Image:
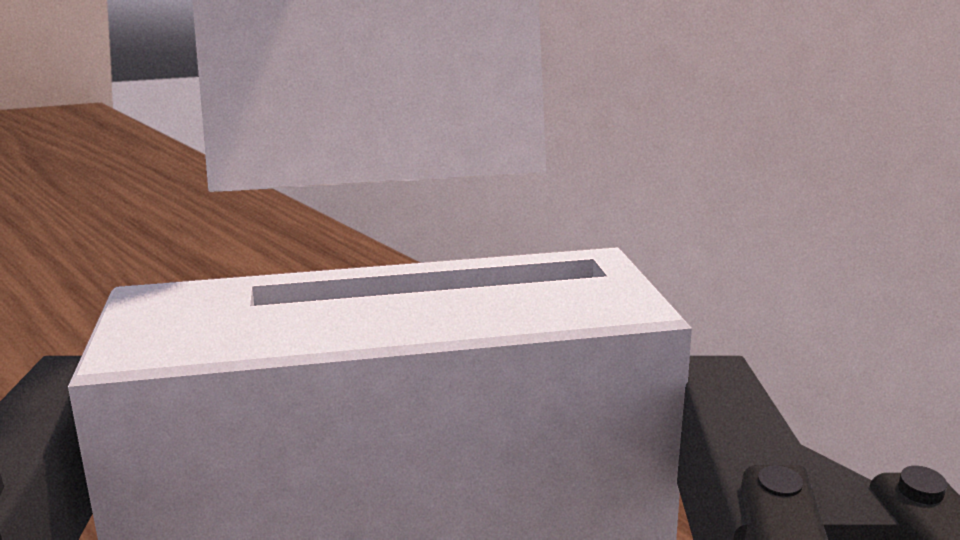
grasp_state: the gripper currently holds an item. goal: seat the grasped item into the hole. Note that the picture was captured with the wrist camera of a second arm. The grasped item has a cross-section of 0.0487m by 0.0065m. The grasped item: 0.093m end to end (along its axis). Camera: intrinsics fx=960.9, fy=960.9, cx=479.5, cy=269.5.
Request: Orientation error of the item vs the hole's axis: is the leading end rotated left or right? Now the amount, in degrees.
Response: right, 1°

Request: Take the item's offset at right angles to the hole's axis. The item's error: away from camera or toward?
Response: Away from the camera.

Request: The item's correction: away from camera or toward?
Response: Toward the camera.

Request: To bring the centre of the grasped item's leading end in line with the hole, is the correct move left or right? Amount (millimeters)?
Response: right, 6.5 mm

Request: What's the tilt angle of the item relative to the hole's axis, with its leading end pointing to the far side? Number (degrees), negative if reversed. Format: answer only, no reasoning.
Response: -15

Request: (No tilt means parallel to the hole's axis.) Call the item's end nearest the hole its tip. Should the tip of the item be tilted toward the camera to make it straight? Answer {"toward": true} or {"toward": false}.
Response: {"toward": false}

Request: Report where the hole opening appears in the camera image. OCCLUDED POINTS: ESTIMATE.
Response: [430, 281]

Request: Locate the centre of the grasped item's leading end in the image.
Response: [380, 182]

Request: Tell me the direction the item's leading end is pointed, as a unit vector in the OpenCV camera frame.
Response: [0.05, 0.99, 0.11]

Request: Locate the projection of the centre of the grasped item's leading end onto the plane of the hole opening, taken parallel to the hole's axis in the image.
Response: [384, 251]
